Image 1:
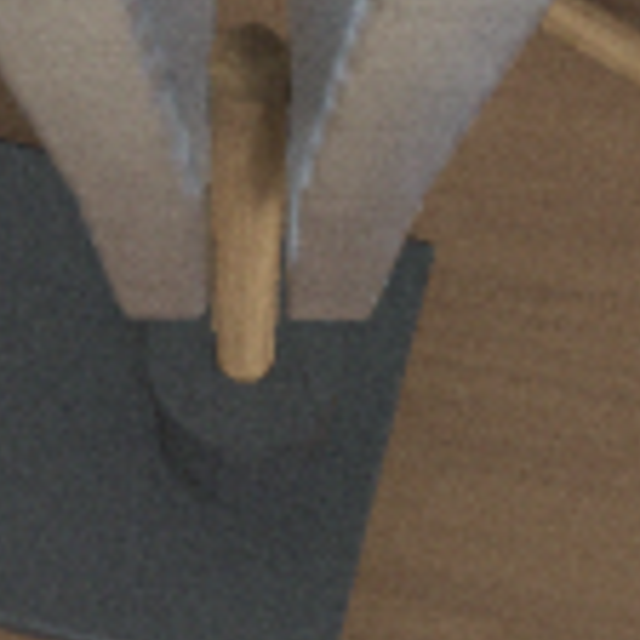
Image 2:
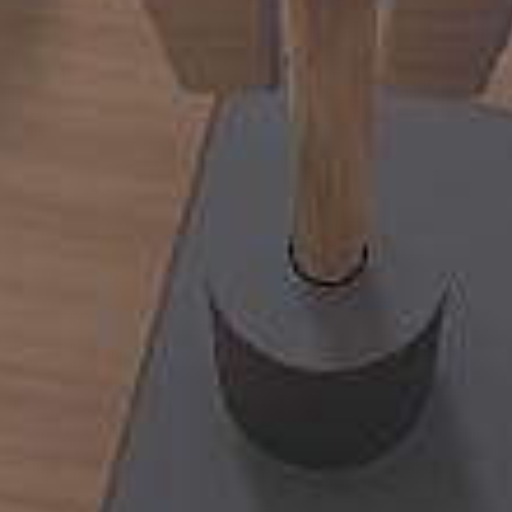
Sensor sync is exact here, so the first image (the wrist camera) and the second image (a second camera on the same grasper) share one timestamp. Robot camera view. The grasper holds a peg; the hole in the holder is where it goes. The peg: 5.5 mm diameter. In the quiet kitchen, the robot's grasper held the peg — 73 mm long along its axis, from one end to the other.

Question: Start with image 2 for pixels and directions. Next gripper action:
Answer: It's lined up and straight, so push it straight in.
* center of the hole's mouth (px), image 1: x=245, y=352
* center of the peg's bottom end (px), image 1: x=244, y=353
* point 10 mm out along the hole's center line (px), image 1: x=245, y=323
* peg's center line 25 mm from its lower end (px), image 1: x=246, y=278
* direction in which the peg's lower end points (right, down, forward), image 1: [-0.02, 0.19, 0.98]
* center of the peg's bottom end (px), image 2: x=328, y=247
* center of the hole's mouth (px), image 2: x=328, y=250
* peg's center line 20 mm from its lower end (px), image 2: x=329, y=156
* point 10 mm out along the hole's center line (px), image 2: x=328, y=207
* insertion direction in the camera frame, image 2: [-0.02, 0.29, 0.96]
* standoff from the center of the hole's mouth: 0.2 mm
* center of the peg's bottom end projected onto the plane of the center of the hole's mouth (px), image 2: x=328, y=248
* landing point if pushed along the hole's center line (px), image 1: x=244, y=353
